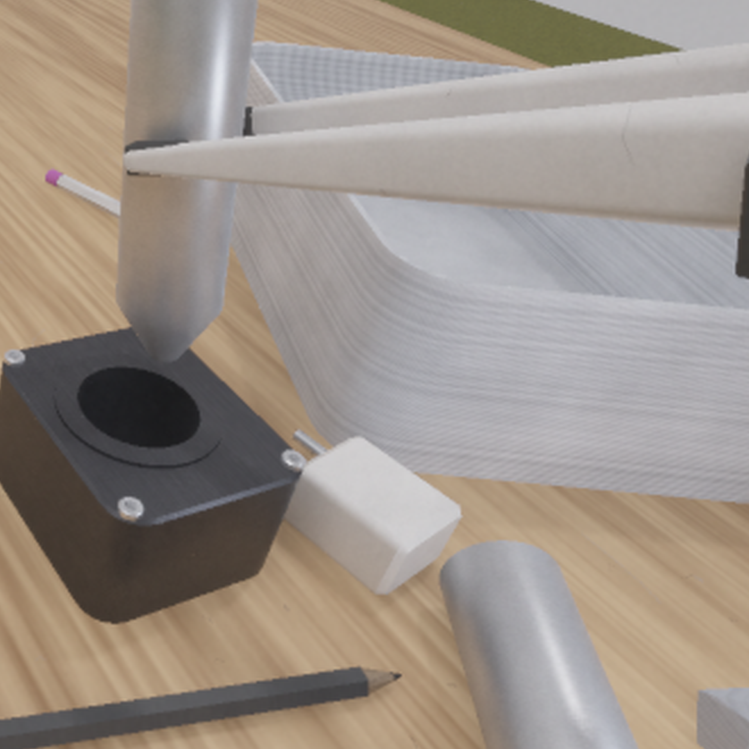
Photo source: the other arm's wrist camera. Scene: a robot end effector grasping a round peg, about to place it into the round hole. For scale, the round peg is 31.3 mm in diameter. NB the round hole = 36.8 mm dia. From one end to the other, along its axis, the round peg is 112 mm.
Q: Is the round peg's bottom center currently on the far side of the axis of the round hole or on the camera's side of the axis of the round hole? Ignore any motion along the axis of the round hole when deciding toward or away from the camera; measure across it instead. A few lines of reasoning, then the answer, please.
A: Bottom at (164, 354), round hole at (138, 405)
Gap along the axis ≈ 8.5 mm
Pushed straight in, it lands at (158, 375)
Its miss has a component of 33.7 px away from the camera
Scale that way ≈ 1.97 px/mm
Offset = 33.7 / 1.97 = 17.1 mm
So: Far side

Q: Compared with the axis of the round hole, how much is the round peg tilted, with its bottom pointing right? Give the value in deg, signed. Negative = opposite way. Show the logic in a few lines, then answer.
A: Bottom at (164, 354)
50 mm back along its center line: (176, 203)
If it were straight, that would be at (203, 211)
The difference has a component of 28.1 px left
At about 3.67 px/mm, that's 28.1 / 3.67 = 7.7 mm
Its rear end leans asin(7.7 / 50) = 9° that way, so its bottom points right
So: 9

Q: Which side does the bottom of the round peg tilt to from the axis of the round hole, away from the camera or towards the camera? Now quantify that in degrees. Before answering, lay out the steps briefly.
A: If it were straight, the round peg would be seen about 55° from end-on
It's seen about 59° from end-on
Its rear end leans 59 - 55 = 4° away from the camera, so its bottom points towards the camera
So: Towards, 4°

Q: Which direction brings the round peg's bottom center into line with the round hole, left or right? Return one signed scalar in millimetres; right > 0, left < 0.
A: -3.4

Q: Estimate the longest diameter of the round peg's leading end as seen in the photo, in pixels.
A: 31 px

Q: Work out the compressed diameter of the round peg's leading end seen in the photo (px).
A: 16 px

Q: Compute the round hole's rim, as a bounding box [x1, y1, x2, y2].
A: [77, 367, 200, 448]
